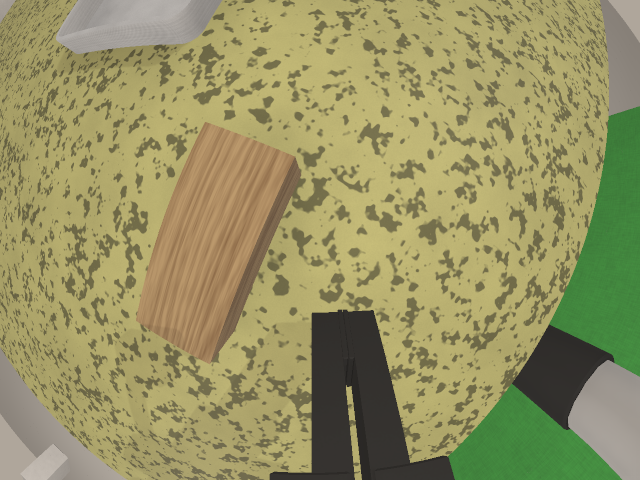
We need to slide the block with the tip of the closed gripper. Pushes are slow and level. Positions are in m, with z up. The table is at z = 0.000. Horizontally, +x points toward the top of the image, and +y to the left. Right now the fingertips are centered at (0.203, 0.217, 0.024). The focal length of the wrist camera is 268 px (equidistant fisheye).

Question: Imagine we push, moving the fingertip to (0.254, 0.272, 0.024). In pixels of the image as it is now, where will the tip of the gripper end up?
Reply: (218, 212)

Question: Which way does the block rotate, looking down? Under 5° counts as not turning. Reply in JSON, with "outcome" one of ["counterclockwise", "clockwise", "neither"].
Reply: {"outcome": "counterclockwise"}

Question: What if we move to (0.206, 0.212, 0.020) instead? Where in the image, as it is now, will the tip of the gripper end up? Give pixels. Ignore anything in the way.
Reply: (351, 316)

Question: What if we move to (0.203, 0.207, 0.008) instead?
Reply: (356, 313)

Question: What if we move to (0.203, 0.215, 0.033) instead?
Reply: (345, 332)

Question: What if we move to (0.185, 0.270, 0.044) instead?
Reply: (218, 375)

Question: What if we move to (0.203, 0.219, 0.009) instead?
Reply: (333, 314)
